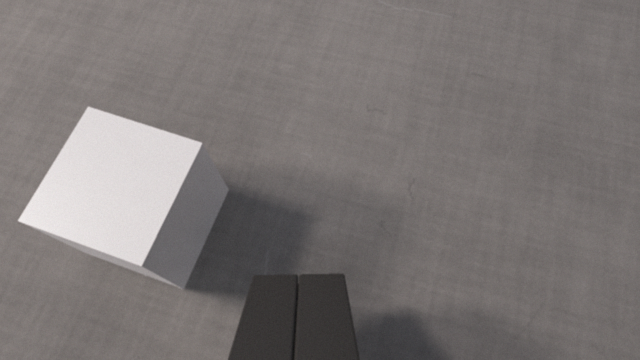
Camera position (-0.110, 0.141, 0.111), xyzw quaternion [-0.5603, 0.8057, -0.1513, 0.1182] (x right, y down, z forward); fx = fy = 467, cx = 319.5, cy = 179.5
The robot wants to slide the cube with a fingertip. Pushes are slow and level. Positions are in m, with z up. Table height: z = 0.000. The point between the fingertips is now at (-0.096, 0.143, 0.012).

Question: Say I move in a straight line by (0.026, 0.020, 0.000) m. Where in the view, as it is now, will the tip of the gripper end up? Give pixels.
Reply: (174, 224)

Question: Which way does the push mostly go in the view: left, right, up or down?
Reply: left

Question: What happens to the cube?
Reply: It slides along with almost no turn.
